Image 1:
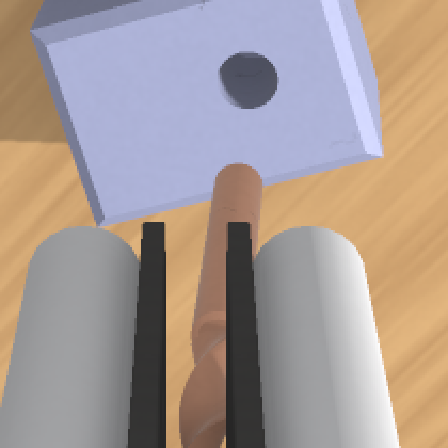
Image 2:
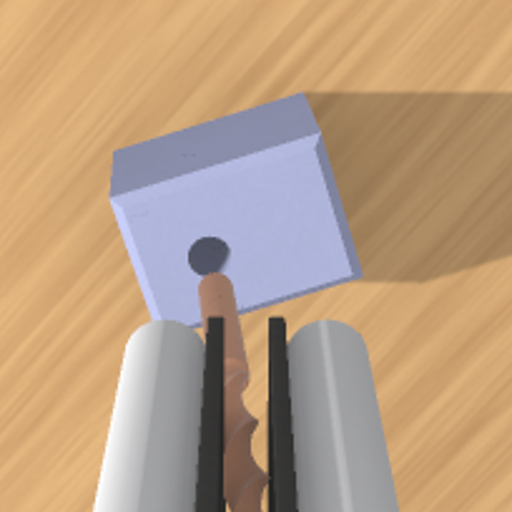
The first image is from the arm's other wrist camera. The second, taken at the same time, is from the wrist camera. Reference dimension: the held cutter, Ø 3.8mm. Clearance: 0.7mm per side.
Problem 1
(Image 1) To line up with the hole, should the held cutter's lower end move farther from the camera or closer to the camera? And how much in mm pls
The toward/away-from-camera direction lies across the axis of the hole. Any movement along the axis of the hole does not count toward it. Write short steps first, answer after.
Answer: Image 1: leading end at [238, 183], hole at [247, 80]
Image 2: leading end at [215, 288], hole at [209, 256]
Let g be the gap along the axis, d the offset away from image 1's camera, and s the offset to the right in image 1
s ≈ 0.3 mm
In image 1 it looks 8.1 mm out along the axis: 0.35 g + 0.94 d = 8.1
In image 2 it looks 3.4 mm out along the axis: 0.37 g - 0.91 d - 0.18 s = 3.4
Solving: g = 15.9 mm, d = 2.7 mm
Answer: closer, 2.7 mm
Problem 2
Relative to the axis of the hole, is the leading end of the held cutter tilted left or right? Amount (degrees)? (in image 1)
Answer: 0°
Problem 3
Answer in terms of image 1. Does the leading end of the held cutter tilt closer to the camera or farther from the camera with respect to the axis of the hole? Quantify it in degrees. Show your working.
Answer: If it were straight, the held cutter would be seen about 24° from end-on
It's seen about 26° from end-on
Its rear end leans 26 - 24 = 2° farther from the camera, so its leading end points closer to the camera
Answer: closer, 2°
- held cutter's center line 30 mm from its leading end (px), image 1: [212, 391]
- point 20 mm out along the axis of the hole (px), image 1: [236, 171]
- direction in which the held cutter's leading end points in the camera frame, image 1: [0.08, -0.34, 0.94]
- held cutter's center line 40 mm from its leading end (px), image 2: [243, 464]
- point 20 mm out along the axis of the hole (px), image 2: [217, 326]
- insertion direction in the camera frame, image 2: [-0.07, -0.29, 0.95]
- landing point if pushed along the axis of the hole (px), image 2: [209, 236]
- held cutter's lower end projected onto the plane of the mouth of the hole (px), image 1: [247, 109]
